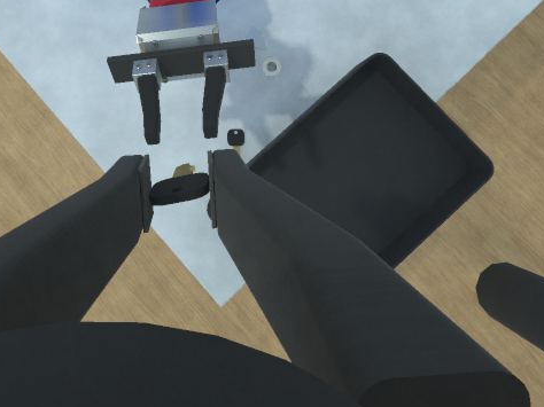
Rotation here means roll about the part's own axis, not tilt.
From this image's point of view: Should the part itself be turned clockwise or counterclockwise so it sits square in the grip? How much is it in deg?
8° clockwise
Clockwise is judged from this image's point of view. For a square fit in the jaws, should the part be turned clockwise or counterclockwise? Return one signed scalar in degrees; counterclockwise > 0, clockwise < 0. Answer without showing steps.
-8
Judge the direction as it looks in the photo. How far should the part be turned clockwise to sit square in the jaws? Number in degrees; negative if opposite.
8
